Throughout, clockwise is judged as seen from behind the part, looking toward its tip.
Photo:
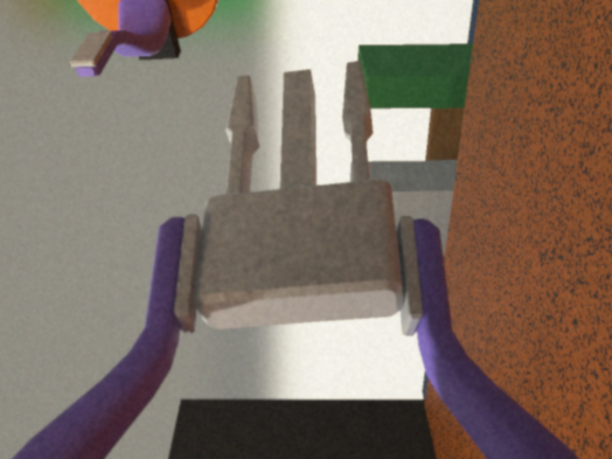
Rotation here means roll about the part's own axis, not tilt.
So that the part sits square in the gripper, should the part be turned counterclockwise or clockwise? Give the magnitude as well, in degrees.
clockwise, 10°

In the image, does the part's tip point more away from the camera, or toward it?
away

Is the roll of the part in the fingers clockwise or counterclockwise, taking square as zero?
counterclockwise
